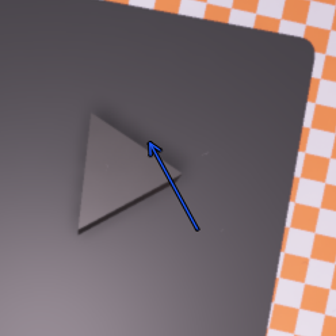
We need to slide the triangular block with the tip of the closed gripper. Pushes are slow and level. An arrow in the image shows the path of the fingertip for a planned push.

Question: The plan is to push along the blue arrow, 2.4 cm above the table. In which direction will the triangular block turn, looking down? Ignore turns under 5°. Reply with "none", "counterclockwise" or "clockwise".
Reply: counterclockwise
